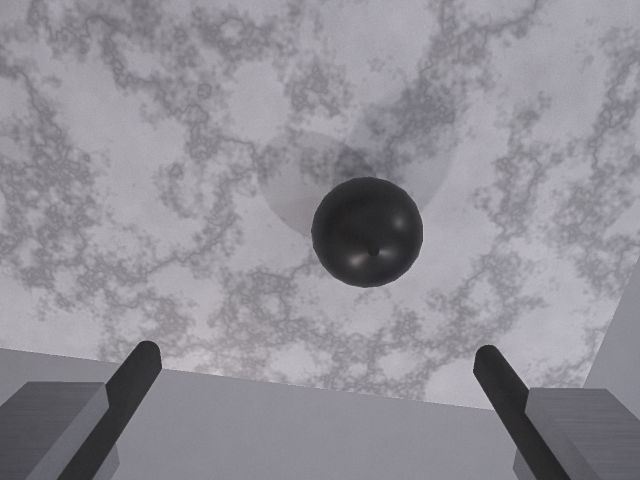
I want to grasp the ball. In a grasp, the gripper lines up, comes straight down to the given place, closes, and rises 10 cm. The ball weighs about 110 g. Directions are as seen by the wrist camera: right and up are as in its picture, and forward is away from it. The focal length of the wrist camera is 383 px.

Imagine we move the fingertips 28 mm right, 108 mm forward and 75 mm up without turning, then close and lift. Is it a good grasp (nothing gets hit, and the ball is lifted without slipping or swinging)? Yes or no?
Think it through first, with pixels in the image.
Open fingertips: (286, 169) and (446, 171)
Their height above the table: 52 mm
Way in: clear.
Between the pads: nothing. They close 5 mm to the side of it.
Answer: No

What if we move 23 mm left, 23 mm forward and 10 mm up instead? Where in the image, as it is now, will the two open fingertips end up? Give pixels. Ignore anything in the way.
(123, 308) and (384, 311)

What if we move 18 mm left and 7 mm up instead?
(100, 333) and (412, 337)

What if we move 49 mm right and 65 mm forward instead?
(324, 314) and (522, 316)

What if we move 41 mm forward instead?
(203, 326) and (433, 329)

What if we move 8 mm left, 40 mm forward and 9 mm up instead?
(183, 305) and (413, 308)

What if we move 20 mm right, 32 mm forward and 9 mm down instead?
(250, 355) and (493, 358)

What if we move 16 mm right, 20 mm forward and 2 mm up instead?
(232, 333) and (497, 337)
